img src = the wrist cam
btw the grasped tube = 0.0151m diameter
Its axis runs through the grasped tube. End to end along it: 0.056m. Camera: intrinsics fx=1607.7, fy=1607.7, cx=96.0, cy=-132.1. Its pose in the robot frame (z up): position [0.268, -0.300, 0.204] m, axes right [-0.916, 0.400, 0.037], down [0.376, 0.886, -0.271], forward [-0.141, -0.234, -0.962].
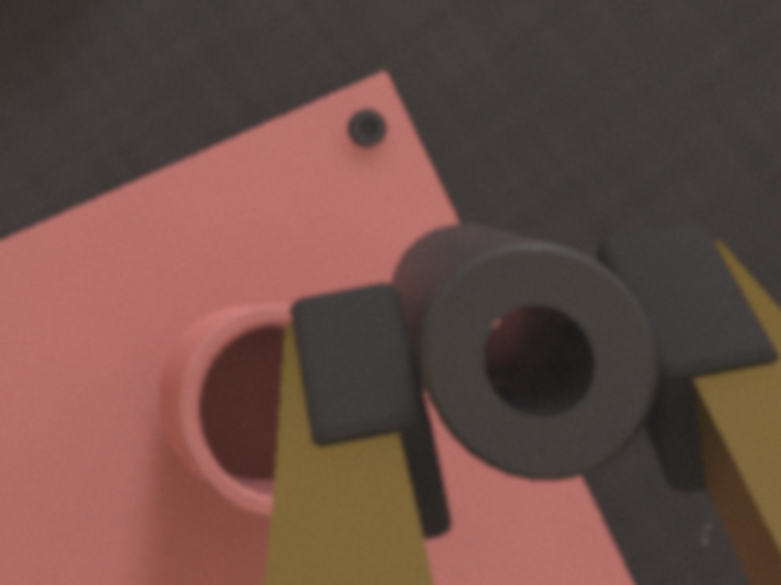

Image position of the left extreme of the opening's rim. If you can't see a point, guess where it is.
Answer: (199, 410)
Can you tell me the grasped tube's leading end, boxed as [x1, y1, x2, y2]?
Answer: [389, 223, 544, 380]
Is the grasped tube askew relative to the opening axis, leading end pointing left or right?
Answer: Right
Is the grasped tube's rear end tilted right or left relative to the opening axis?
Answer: Left
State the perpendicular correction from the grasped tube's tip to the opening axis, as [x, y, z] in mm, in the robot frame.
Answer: [20.4, 2.7, 0.0]
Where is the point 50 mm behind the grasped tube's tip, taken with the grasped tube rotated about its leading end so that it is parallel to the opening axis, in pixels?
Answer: (654, 293)
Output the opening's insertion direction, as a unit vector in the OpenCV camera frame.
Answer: [-0.04, 0.27, 0.96]
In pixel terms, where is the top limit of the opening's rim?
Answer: (278, 325)
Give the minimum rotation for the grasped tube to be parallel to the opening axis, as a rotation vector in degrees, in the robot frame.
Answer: [0, -11, 0]
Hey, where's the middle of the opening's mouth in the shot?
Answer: (281, 410)
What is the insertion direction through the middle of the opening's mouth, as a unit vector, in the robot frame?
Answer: [0.00, 0.00, -1.00]
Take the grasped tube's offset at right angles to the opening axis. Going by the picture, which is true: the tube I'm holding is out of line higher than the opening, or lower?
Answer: higher
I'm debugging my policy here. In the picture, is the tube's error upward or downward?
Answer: Upward
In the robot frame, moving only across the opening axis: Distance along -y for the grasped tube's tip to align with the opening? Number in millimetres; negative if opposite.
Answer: -2.7
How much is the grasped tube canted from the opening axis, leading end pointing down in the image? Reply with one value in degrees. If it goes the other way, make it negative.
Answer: -4
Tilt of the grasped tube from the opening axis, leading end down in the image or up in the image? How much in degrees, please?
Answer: Up, 4°
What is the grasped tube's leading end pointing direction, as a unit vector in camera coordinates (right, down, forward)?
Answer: [0.14, 0.19, 0.97]
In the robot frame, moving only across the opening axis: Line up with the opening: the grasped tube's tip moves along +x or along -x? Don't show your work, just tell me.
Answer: +x
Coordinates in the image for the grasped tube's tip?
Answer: (466, 301)
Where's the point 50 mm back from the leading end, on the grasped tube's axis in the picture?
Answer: (528, 352)
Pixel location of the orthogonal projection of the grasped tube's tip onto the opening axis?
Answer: (293, 414)
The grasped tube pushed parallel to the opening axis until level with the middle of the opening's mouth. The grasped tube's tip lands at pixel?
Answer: (447, 302)
